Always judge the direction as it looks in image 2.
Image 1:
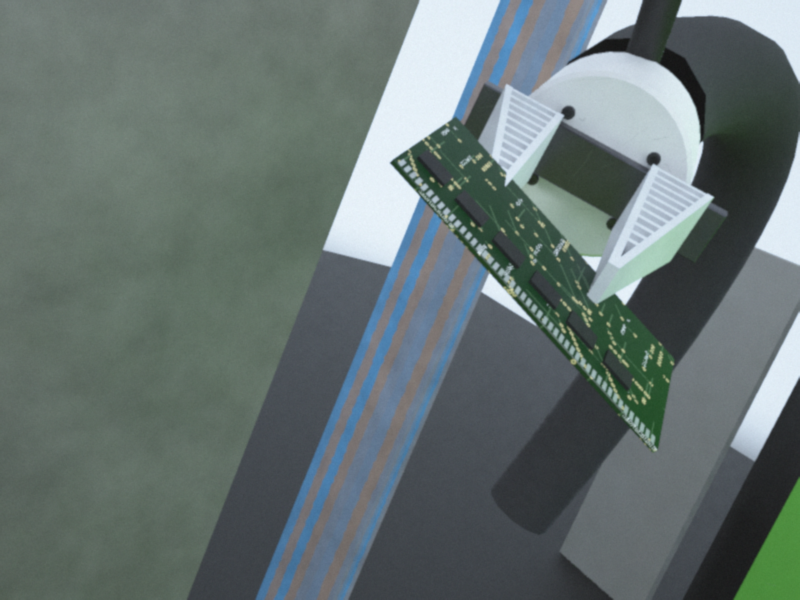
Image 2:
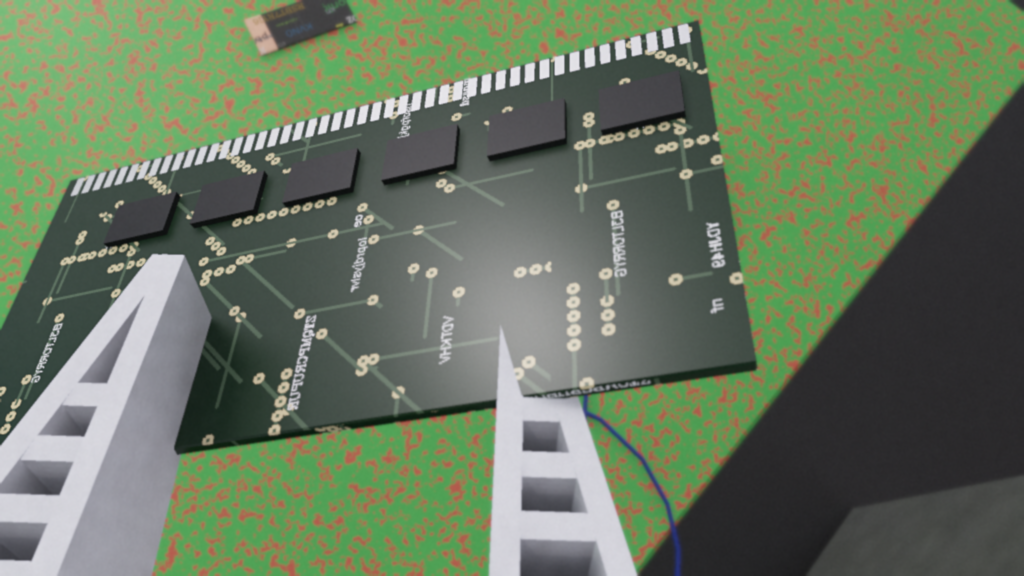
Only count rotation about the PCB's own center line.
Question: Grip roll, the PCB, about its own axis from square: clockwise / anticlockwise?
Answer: anticlockwise
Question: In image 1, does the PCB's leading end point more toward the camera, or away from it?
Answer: toward
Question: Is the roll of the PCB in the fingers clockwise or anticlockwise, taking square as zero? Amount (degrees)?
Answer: 20° anticlockwise
